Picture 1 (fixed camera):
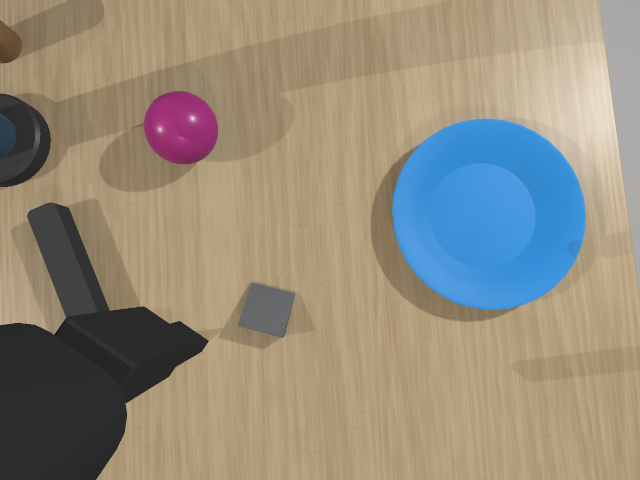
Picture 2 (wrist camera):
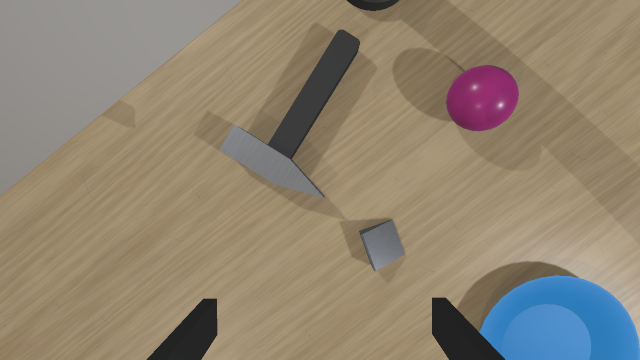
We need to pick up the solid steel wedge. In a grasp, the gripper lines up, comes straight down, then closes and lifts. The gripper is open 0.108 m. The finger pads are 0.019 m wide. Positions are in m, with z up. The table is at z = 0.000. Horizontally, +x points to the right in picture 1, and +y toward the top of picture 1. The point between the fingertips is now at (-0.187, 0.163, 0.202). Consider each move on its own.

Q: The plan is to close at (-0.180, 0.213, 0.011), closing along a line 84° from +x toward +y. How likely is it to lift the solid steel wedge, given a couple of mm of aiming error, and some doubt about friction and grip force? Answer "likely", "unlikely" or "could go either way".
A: unlikely

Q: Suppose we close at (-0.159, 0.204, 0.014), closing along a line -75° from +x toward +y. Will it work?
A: No

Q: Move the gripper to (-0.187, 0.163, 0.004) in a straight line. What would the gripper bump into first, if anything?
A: The solid steel wedge
